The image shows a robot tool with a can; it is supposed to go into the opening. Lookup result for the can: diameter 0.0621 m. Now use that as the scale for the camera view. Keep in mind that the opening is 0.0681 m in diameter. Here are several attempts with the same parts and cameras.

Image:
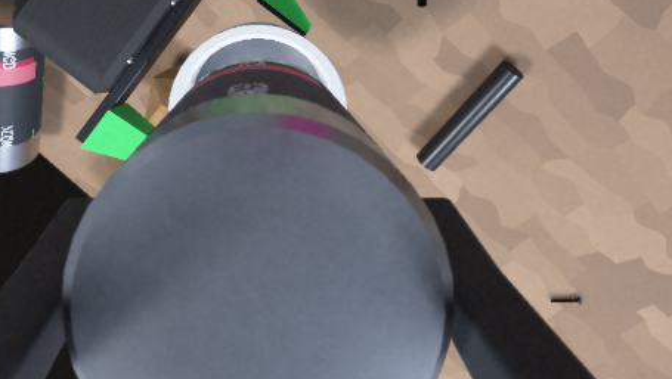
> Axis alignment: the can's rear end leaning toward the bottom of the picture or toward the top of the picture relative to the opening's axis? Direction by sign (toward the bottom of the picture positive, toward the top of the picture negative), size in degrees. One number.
0
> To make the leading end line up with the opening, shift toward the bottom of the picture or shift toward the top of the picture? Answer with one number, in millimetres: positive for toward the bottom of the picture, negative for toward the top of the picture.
-0.5
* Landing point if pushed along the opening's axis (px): (259, 114)

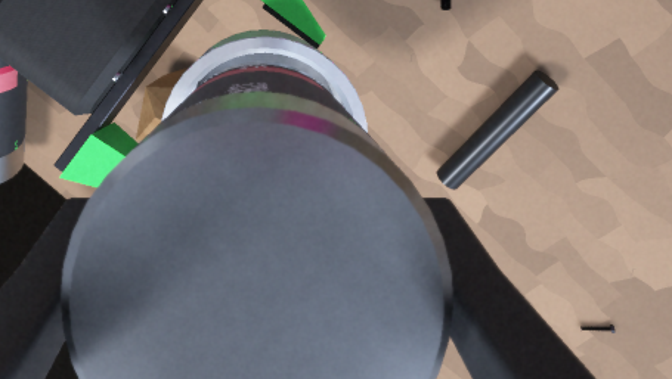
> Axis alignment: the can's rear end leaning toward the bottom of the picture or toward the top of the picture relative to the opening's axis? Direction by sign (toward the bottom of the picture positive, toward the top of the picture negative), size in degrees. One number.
-2
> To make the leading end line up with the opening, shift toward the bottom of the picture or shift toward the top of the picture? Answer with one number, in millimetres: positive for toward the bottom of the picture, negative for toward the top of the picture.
2.5
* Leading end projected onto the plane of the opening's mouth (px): (261, 134)

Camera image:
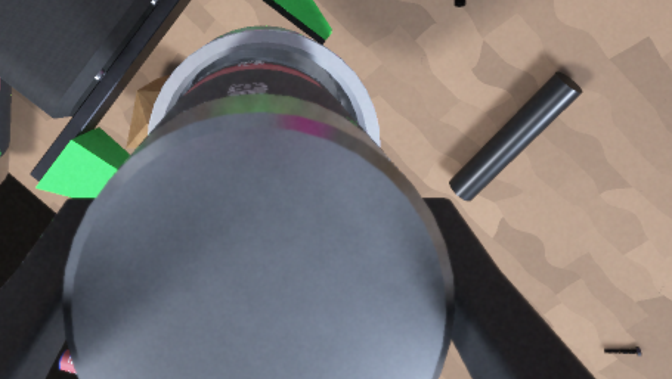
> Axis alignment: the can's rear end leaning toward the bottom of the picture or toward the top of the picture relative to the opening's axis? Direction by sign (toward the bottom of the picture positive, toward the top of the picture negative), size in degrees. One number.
0
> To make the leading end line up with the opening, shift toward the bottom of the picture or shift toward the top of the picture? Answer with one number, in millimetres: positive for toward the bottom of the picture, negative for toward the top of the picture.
0.0
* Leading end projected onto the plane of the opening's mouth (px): (258, 145)

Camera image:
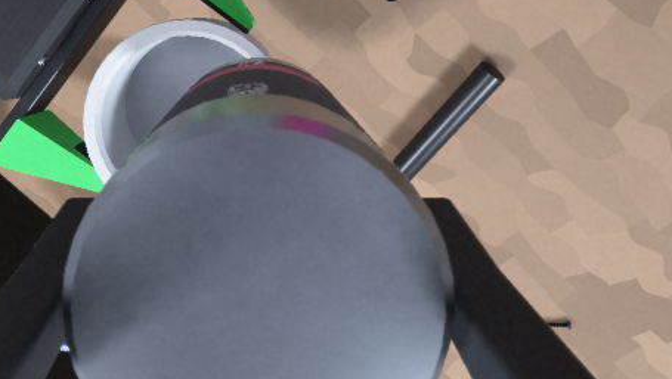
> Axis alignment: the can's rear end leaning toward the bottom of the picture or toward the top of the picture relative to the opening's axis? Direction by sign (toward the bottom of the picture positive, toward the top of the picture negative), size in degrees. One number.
0
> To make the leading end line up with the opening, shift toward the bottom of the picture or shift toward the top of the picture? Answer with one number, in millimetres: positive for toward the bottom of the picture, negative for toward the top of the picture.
-3.2
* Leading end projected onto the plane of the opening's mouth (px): (258, 131)

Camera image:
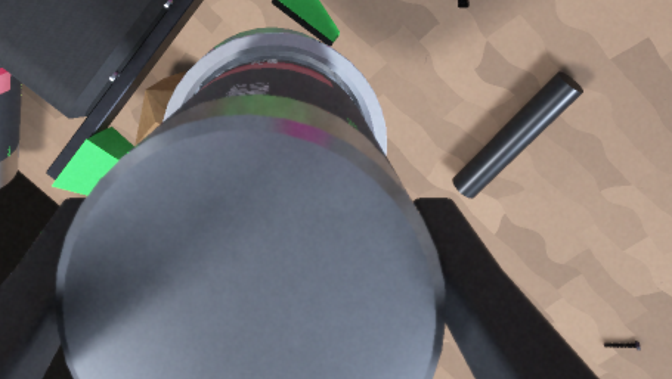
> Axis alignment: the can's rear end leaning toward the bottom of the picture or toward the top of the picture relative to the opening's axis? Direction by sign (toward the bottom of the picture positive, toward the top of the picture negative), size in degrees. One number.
0
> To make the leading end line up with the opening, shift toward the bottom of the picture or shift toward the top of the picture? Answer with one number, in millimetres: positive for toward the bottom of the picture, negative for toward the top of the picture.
1.9
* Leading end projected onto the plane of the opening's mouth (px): (274, 140)

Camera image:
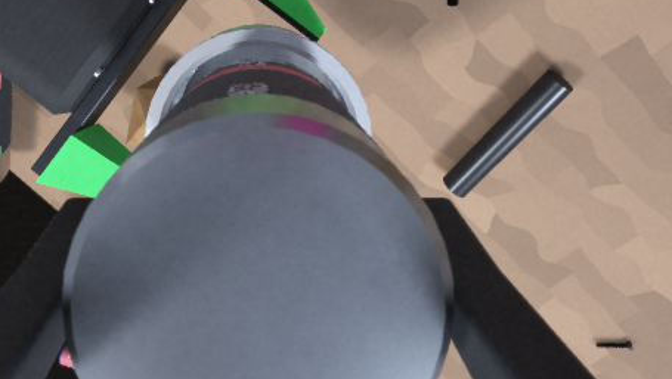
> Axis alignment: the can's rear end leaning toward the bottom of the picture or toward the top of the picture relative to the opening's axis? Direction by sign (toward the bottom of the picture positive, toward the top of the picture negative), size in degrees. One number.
0
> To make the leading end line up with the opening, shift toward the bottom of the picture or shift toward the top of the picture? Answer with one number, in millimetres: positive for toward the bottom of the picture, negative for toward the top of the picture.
-0.5
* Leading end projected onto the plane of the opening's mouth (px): (258, 142)

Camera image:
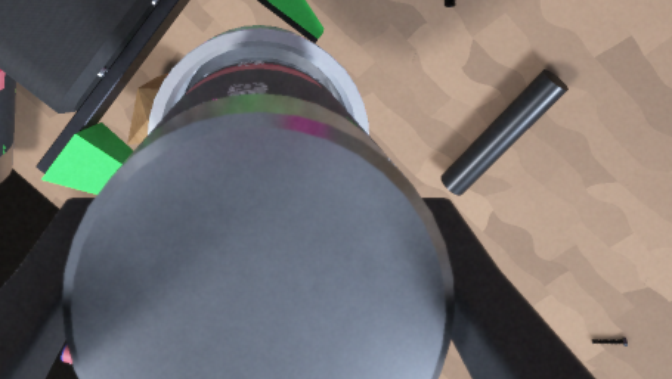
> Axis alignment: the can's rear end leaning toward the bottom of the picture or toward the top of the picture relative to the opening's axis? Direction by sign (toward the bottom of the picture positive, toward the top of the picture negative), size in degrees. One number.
0
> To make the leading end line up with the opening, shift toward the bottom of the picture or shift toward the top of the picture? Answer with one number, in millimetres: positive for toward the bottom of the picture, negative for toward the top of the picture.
0.0
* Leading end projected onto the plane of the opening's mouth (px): (258, 139)

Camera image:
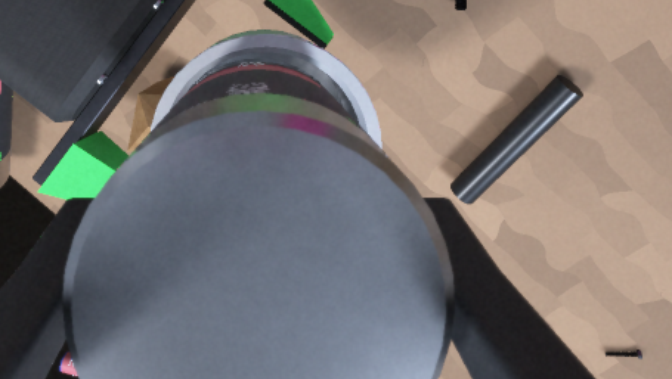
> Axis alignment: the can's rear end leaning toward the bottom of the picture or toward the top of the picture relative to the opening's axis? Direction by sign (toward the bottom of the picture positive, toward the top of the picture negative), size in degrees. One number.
0
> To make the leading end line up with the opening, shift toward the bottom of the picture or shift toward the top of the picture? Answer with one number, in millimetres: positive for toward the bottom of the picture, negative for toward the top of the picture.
1.2
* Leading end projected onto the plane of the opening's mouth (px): (258, 146)
